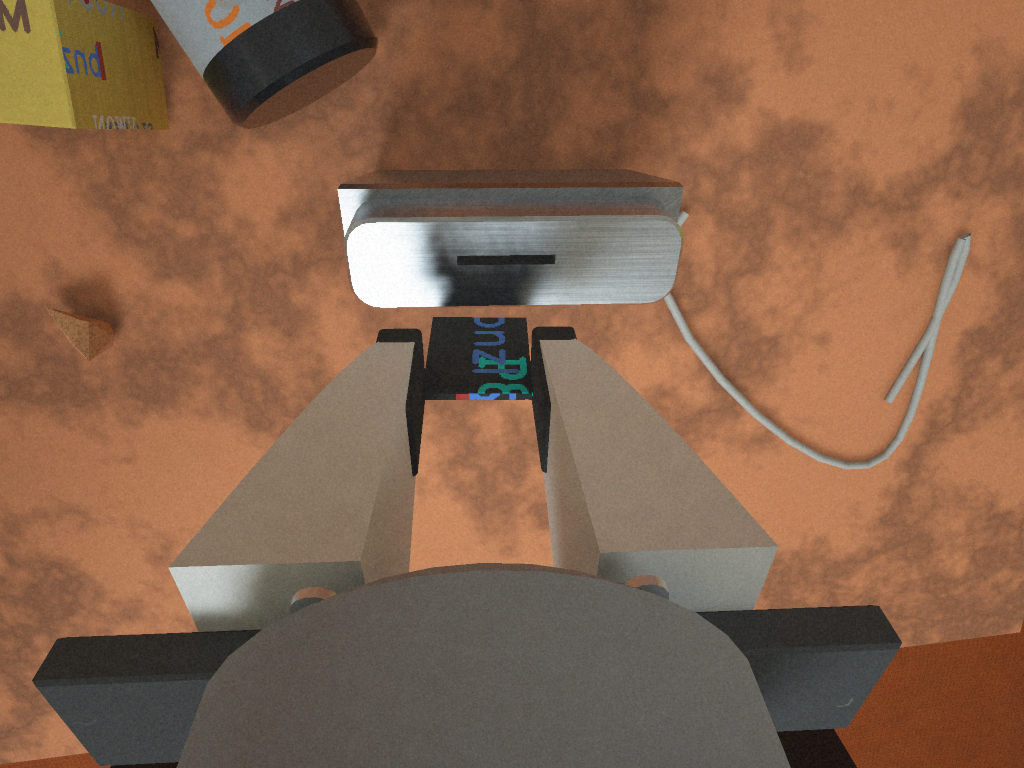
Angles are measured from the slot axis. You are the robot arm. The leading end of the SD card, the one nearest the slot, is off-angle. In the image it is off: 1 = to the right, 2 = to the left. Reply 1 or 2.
1

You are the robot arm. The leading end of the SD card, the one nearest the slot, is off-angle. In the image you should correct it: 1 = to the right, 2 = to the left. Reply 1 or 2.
2

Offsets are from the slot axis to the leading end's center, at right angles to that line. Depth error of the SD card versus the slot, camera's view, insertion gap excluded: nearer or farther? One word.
farther

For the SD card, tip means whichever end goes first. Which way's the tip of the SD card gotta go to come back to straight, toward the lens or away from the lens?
Away

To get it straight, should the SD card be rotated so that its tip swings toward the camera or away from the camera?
Away from the camera

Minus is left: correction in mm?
7.7 mm

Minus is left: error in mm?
-7.7 mm
